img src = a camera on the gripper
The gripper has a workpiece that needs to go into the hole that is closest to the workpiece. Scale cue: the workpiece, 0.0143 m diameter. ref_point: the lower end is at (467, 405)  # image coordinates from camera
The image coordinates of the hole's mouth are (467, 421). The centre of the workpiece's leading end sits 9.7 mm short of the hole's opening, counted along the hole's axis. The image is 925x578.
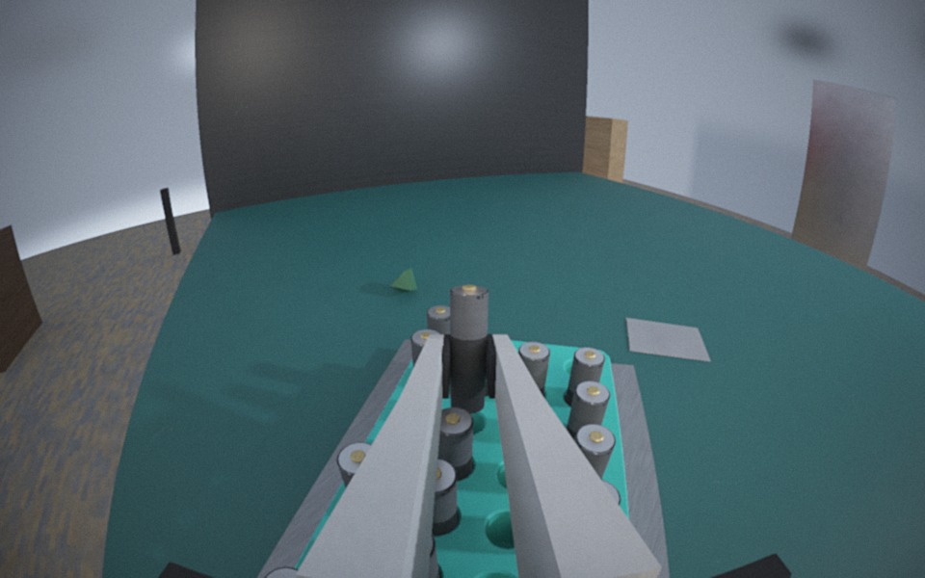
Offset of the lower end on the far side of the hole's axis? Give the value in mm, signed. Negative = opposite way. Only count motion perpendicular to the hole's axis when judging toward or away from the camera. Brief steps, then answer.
Lower end at (467, 405), hole at (467, 421)
Gap along the axis ≈ 9.7 mm
Pushed straight in, it lands at (467, 421)
Its miss has a component of 0.3 px closer to the camera
Scale that way ≈ 1.61 px/mm
Offset = 0.3 / 1.61 = 0.2 mm
Final answer: -0.2
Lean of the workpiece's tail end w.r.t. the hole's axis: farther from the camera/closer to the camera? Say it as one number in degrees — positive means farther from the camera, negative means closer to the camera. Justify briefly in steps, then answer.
Lower end at (467, 405)
50 mm back along its center line: (469, 289)
If it were straight, that would be at (468, 299)
The difference has a component of 11.5 px farther from the camera
At about 1.23 px/mm, that's 11.5 / 1.23 = 9.3 mm
Its tail end leans asin(9.3 / 50) = 11° that way, so its lower end points closer to the camera
Final answer: 11
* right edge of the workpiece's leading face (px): (484, 405)
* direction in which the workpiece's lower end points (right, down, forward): [-0.01, 0.97, 0.26]
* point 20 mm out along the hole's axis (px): (467, 386)
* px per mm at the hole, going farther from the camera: 1.6
